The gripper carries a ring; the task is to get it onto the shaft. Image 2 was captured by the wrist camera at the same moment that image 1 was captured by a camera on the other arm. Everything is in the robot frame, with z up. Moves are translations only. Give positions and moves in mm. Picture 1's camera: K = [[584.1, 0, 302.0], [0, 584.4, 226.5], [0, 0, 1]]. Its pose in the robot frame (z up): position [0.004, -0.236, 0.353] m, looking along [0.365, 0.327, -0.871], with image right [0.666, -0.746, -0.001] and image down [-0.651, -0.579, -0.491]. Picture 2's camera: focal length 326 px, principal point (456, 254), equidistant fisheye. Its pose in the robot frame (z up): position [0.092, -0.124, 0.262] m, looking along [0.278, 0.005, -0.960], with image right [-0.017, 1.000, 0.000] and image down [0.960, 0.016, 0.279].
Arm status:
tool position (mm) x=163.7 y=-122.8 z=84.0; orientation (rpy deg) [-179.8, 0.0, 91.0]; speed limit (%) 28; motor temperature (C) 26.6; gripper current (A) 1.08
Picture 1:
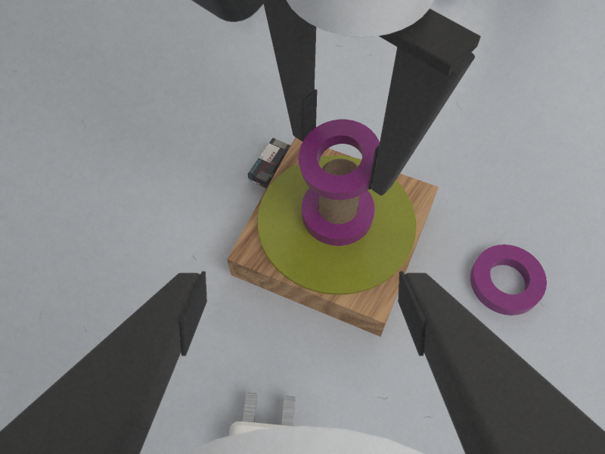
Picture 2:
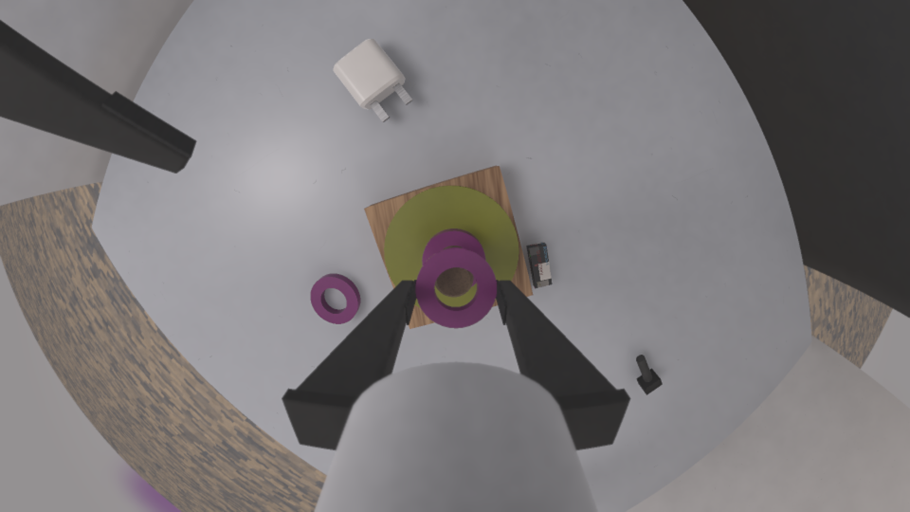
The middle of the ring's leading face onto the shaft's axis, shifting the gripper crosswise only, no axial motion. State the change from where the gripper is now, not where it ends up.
x=-0.7 y=-1.5 z=0.0
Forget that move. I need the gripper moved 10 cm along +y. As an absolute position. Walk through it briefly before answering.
Now at x=163.7 y=-122.8 z=84.0
Move by x=0.0 y=100.0 z=0.0
x: 163.7 + 0.0 = 163.7
y: -122.8 + 100.0 = -22.8
z: 84.0 + 0.0 = 84.0
Answer: x=163.7 y=-22.8 z=84.0
